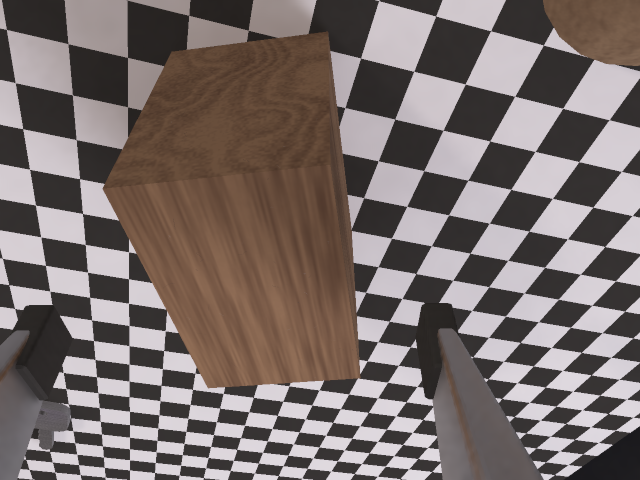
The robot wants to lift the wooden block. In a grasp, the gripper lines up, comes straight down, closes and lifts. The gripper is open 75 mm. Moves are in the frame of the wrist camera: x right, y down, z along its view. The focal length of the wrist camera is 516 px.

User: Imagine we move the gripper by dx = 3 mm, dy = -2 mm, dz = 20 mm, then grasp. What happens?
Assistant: It's held firmly, and lifts cleanly.
